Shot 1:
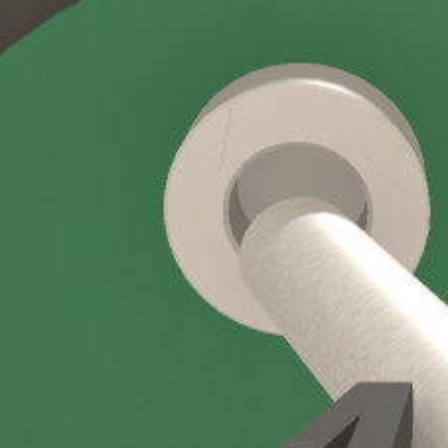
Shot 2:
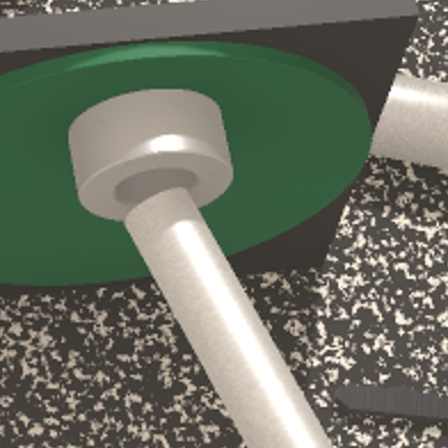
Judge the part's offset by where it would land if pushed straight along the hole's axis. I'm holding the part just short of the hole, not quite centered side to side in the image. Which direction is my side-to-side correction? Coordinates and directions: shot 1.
Leftward.

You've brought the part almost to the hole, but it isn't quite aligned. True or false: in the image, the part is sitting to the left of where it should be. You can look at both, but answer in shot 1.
False

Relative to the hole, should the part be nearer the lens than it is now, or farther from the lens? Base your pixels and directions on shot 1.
Nearer

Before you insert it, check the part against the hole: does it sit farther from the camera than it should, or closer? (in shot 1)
Farther

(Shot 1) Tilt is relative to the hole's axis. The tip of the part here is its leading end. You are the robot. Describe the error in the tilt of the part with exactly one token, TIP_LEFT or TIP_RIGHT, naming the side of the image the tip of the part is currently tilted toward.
TIP_LEFT

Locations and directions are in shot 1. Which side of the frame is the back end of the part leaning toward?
Right

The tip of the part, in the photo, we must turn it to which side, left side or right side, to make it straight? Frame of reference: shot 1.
right
